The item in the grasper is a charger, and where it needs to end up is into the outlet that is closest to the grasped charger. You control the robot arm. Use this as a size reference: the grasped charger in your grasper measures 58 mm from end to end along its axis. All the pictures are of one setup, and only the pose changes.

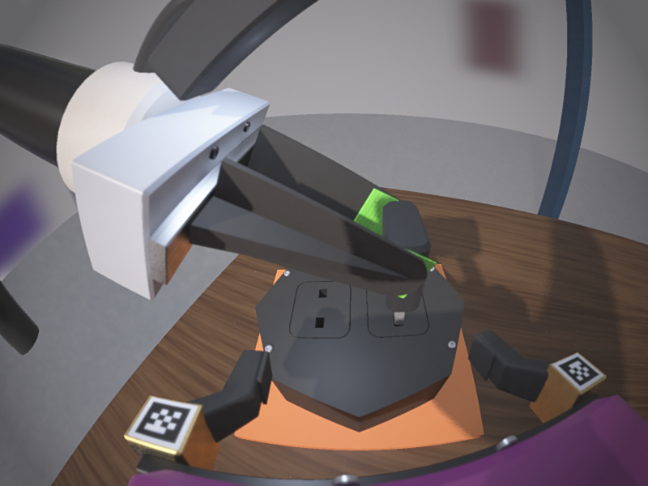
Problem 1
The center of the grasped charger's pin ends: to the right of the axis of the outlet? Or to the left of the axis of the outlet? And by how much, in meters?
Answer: 0.000 m
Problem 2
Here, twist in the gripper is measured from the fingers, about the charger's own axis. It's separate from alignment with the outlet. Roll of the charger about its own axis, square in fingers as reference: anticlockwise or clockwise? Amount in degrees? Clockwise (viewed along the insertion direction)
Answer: 0°
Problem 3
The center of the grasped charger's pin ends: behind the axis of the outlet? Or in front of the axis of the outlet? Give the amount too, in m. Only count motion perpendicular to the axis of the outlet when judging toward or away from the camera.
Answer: 0.000 m
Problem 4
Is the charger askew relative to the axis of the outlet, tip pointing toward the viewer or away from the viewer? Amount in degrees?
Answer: 0°
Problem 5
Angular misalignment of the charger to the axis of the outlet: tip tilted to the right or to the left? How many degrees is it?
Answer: 0°

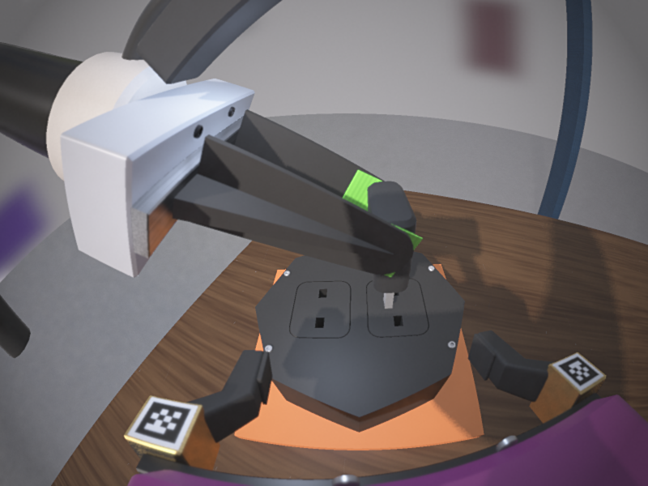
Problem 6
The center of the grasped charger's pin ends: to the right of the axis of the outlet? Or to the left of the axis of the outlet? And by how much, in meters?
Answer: 0.007 m left
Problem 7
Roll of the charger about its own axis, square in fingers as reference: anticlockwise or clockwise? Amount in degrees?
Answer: 0°
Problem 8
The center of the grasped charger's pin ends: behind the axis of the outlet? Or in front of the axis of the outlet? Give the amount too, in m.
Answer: 0.004 m behind
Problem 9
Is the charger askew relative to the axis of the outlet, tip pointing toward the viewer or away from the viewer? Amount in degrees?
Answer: 0°
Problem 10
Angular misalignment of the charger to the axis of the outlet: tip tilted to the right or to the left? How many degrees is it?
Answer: 0°

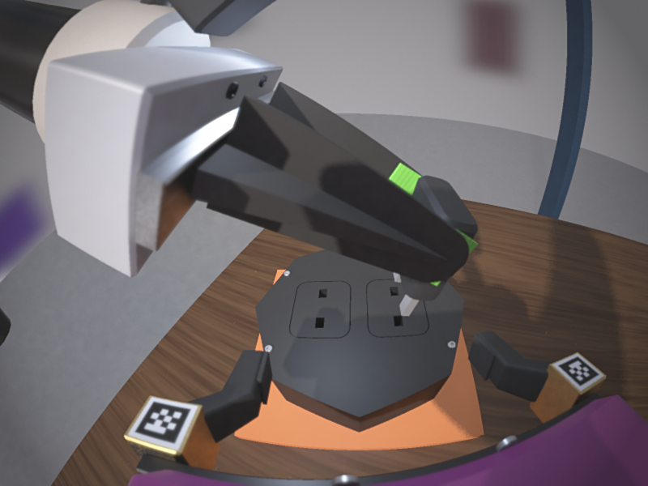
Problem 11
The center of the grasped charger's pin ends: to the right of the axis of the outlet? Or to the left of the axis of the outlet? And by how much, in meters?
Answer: 0.001 m right
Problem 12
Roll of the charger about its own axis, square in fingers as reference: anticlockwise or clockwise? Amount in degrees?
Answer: 0°
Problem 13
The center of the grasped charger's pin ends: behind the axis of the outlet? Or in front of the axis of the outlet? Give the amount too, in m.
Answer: 0.006 m in front
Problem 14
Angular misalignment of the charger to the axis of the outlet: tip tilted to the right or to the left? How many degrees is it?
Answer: 15° left

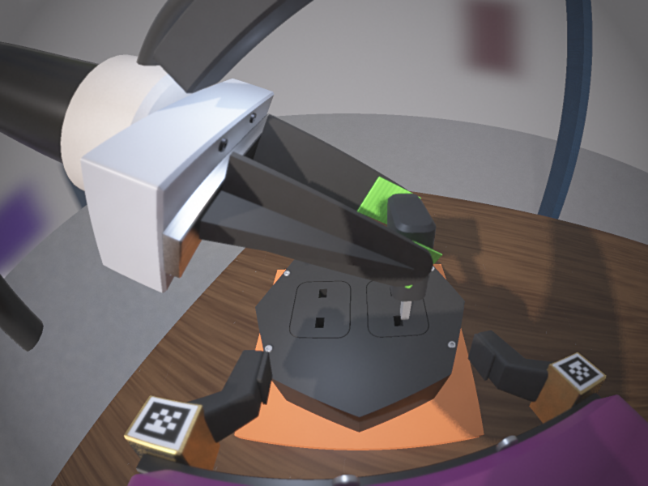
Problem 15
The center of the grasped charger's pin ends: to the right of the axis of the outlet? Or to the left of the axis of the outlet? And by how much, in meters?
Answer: 0.003 m right
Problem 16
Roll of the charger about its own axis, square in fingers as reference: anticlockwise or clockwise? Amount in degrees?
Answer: 0°
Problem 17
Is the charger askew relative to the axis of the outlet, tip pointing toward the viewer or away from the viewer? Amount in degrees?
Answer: 7° toward
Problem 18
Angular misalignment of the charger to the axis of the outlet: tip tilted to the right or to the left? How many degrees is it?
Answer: 1° right

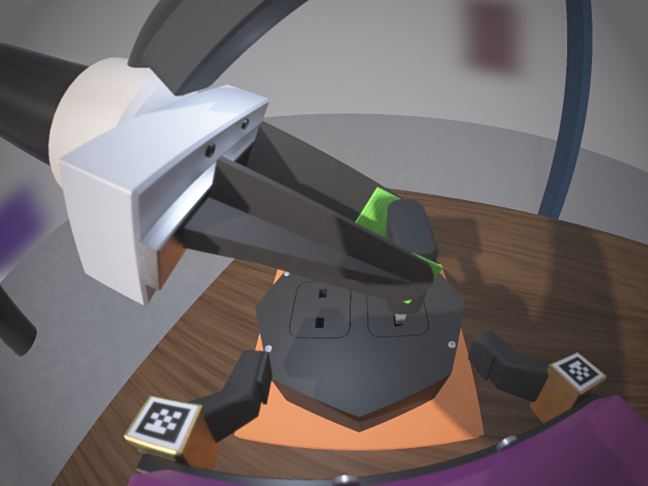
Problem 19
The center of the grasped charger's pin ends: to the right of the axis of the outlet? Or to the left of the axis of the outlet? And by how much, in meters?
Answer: 0.000 m
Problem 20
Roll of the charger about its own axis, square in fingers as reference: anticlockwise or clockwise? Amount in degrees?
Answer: 0°
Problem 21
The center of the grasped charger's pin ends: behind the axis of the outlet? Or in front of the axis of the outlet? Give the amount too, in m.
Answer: 0.000 m
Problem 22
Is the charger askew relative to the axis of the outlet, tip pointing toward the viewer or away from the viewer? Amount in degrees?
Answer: 5° away
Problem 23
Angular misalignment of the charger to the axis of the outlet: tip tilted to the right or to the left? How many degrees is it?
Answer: 2° left

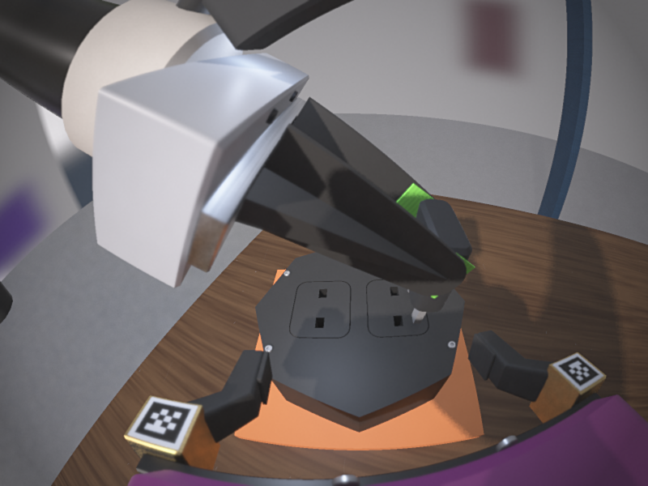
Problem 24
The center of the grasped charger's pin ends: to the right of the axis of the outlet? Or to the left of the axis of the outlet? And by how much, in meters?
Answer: 0.009 m right
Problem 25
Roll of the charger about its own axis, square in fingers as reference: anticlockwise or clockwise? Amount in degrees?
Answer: 0°
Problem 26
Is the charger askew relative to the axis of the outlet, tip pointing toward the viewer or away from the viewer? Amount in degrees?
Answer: 0°
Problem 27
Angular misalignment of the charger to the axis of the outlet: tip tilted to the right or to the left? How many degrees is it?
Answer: 8° left

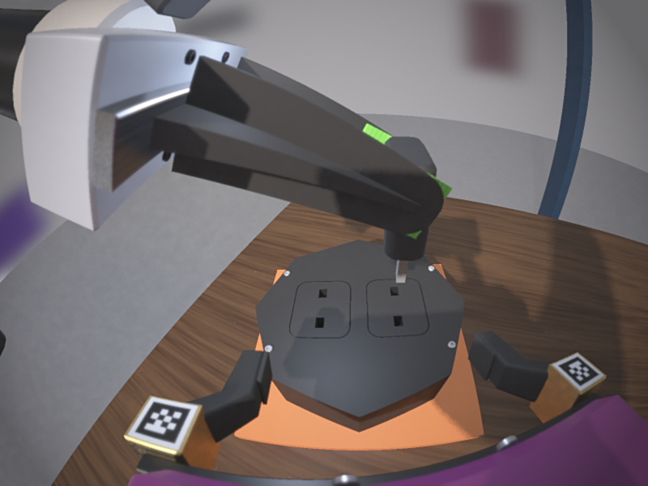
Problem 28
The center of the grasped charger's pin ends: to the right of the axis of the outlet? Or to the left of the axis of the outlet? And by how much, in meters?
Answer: 0.001 m left
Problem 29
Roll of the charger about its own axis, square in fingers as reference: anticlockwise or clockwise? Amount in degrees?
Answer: 11° clockwise
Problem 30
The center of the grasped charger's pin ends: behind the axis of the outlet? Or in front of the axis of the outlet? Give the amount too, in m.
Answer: 0.002 m behind
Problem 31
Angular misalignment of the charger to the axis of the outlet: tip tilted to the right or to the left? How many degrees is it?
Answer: 1° left

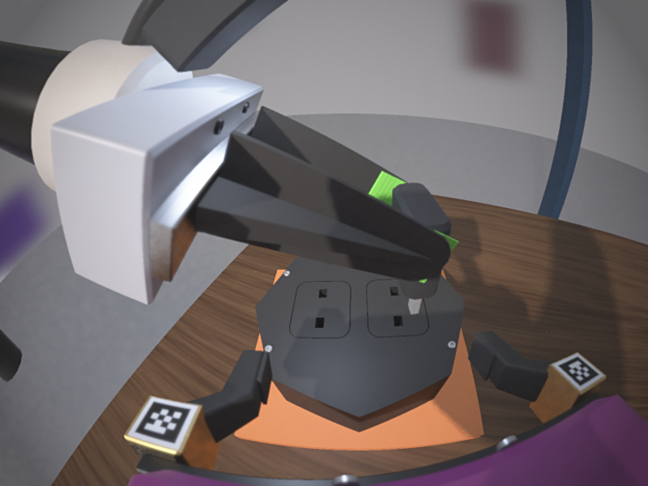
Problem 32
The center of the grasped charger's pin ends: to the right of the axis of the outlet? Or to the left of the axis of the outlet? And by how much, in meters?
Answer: 0.006 m right
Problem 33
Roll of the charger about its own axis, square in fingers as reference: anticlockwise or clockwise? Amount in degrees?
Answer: 0°
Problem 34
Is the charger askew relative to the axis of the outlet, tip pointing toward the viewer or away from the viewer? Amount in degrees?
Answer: 0°
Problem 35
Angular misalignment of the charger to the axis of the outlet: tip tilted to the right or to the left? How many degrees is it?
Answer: 0°
